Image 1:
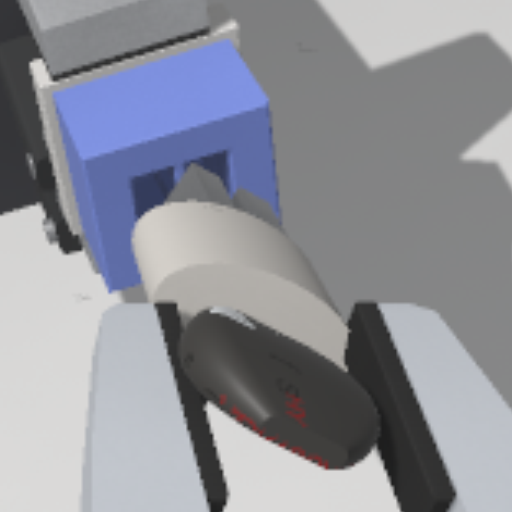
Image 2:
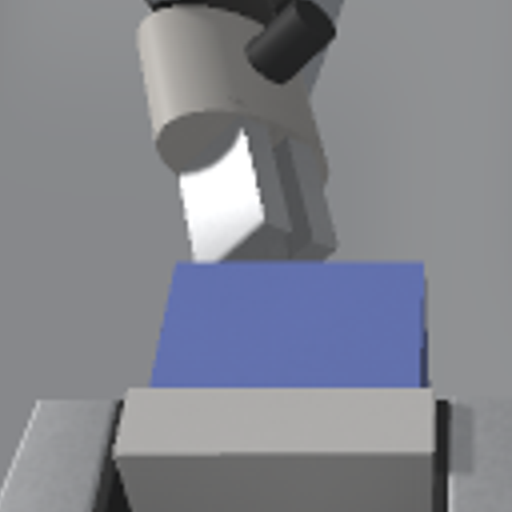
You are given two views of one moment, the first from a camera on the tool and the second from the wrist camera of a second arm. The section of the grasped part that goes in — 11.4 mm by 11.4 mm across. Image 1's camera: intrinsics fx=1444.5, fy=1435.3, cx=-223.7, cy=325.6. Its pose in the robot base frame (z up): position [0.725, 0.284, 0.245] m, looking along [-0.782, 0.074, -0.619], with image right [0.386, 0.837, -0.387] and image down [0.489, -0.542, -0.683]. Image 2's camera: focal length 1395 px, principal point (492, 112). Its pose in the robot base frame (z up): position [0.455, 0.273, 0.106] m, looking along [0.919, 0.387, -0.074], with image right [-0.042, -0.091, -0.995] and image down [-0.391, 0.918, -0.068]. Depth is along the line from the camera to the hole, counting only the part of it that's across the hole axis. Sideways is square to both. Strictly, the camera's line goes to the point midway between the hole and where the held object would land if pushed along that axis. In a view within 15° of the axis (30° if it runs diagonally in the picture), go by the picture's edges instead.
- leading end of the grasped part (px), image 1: (204, 216)
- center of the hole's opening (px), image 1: (185, 203)
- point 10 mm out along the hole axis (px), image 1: (208, 246)
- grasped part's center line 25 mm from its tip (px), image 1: (240, 299)
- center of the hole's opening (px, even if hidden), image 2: (310, 337)
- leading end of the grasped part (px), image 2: (269, 263)
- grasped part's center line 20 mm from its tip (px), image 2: (239, 134)
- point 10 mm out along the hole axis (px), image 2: (318, 266)
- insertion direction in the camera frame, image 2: [0.01, 0.68, -0.74]
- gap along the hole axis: 10 mm
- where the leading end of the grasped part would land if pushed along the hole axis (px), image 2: (259, 336)
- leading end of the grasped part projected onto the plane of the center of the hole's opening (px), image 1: (180, 172)
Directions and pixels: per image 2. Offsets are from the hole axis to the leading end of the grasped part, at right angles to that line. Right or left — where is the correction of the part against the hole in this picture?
Right
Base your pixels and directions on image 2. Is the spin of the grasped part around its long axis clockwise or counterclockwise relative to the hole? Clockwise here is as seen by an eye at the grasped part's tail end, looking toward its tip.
clockwise
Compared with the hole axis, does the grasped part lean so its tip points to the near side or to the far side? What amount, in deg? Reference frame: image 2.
2.9 deg to the far side
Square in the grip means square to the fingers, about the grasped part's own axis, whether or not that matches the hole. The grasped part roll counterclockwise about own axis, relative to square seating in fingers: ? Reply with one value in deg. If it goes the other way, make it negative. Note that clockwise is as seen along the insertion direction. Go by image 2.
-25.9
